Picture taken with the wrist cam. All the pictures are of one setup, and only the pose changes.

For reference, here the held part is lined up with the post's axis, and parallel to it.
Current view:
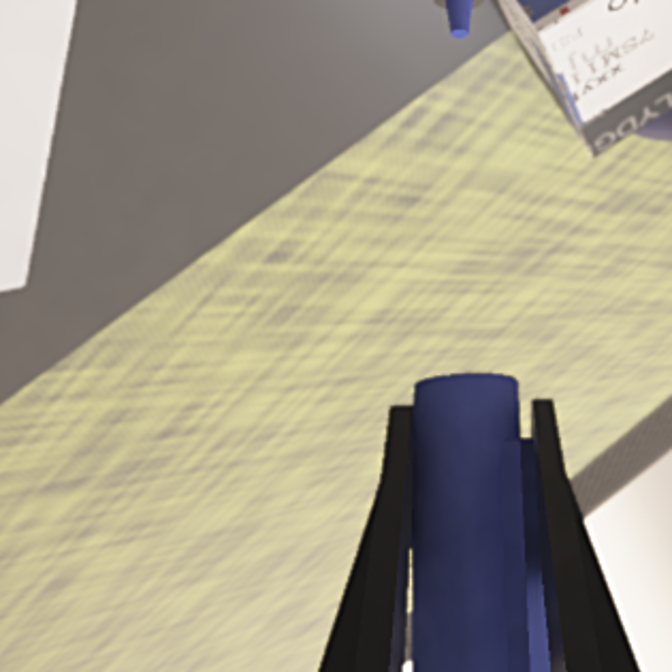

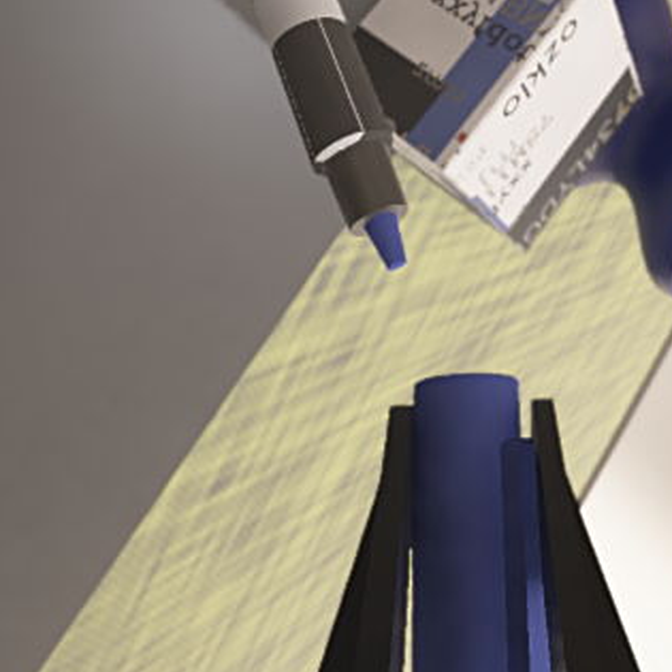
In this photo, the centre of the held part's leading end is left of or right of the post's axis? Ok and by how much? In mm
right, 2.4 mm
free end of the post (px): (397, 265)
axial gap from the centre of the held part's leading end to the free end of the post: 14.2 mm

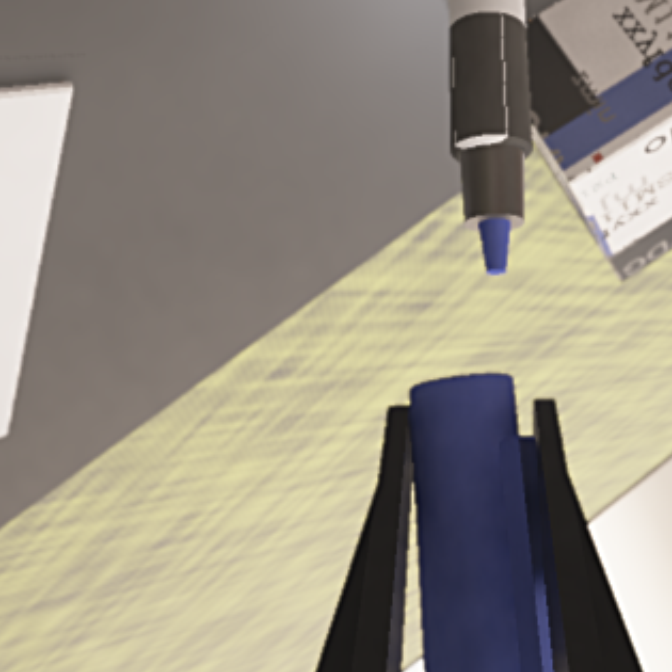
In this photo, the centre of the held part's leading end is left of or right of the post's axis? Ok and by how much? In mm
left, 4.4 mm
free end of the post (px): (496, 272)
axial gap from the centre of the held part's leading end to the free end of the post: 11.8 mm

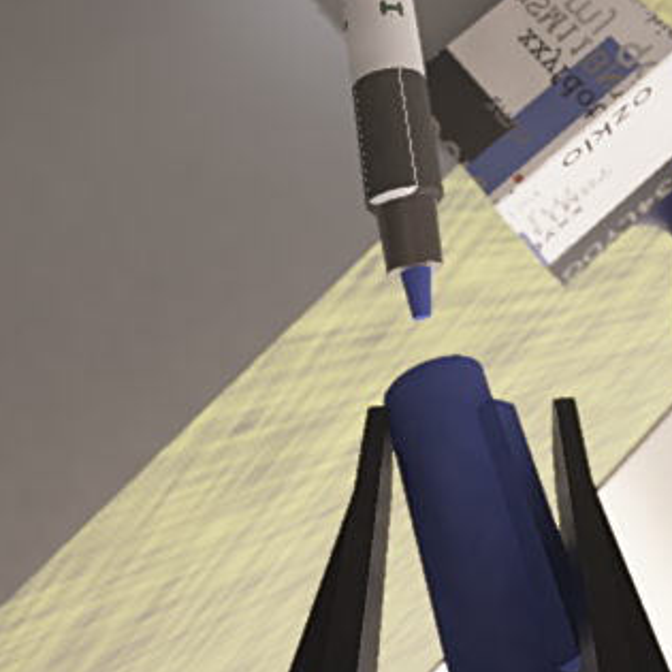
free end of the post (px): (422, 317)
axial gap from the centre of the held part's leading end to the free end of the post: 9.1 mm

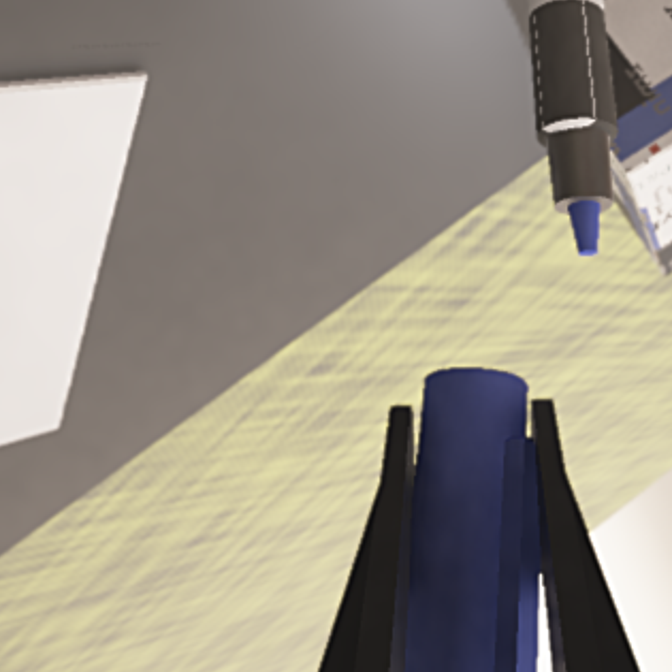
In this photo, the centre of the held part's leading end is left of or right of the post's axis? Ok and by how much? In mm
left, 13.8 mm
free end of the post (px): (588, 253)
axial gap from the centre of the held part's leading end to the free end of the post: 13.4 mm

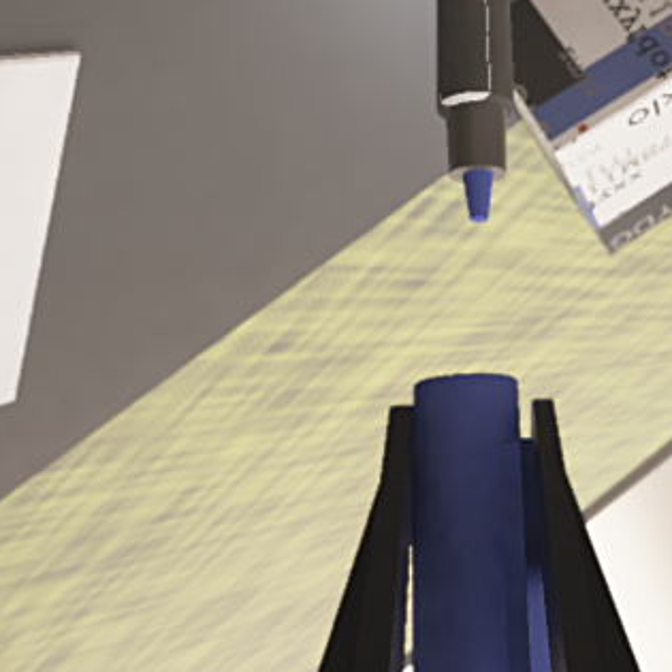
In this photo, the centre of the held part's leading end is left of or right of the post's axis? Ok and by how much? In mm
left, 2.0 mm
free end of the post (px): (479, 219)
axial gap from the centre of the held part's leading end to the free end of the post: 19.3 mm
